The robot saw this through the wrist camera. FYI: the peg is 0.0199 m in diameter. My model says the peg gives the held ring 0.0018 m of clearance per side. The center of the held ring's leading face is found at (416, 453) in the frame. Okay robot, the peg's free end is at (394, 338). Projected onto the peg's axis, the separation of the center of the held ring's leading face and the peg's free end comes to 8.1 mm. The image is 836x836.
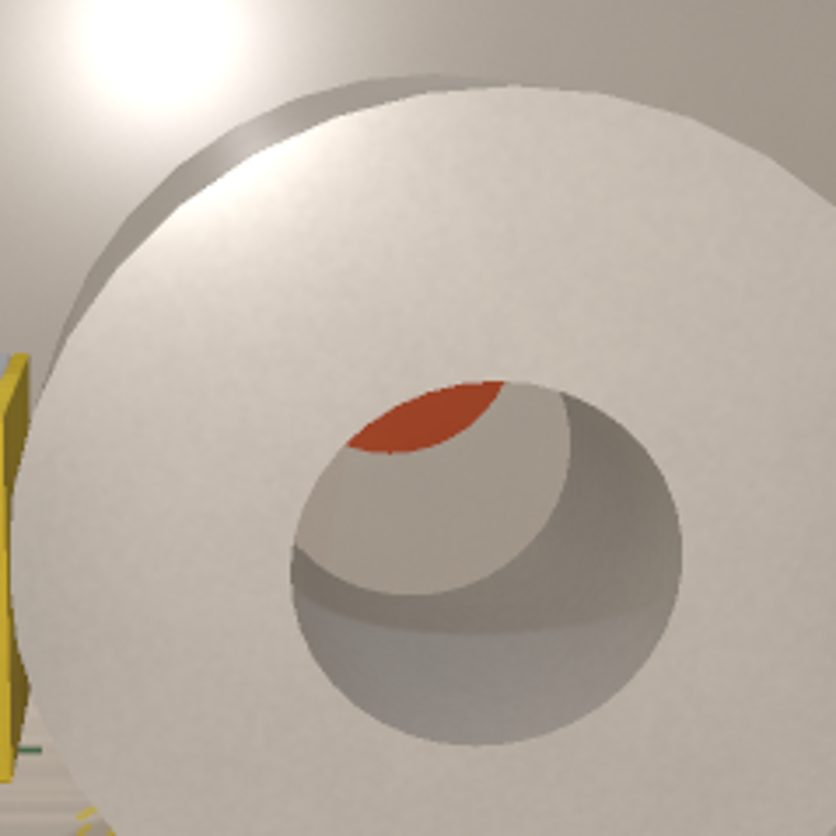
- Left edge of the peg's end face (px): (273, 338)
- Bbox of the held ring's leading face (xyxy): [45, 78, 792, 785]
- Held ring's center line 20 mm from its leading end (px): (484, 566)
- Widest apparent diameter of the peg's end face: 244 px
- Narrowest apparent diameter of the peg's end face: 231 px
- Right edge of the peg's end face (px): (516, 338)
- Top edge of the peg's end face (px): (399, 218)
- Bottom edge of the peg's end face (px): (390, 453)
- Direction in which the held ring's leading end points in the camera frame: [0.00, -0.20, 0.98]
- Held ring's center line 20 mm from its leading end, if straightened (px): (485, 566)
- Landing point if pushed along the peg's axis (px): (396, 419)
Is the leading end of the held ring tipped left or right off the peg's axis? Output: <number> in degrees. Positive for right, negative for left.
0
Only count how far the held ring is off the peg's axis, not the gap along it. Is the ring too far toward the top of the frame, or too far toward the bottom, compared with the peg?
Too far toward the bottom
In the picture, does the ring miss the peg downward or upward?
It misses downward in the picture.
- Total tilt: 0 deg
